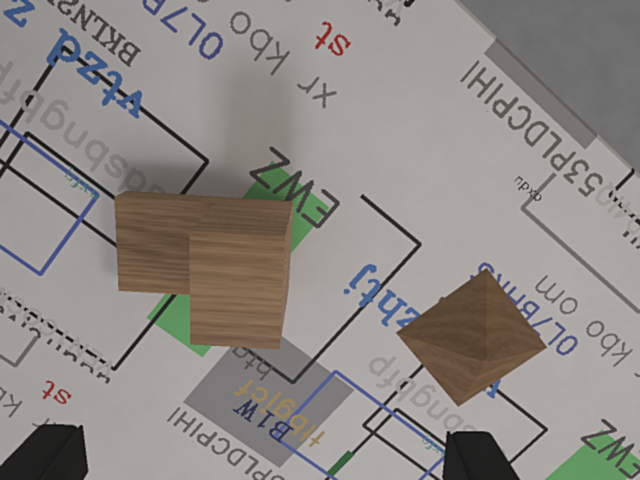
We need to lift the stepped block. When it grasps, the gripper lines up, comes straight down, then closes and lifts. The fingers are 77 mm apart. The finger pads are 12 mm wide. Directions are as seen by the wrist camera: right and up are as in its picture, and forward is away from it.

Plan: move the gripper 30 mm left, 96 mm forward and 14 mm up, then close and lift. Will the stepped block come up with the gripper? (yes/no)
yes

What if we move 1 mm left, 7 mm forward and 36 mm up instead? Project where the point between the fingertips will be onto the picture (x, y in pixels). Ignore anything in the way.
(263, 281)

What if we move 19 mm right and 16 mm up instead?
(351, 377)

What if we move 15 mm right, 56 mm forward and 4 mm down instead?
(331, 392)

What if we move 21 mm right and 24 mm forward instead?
(356, 414)

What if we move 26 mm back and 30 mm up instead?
(249, 334)

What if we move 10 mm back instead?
(260, 472)
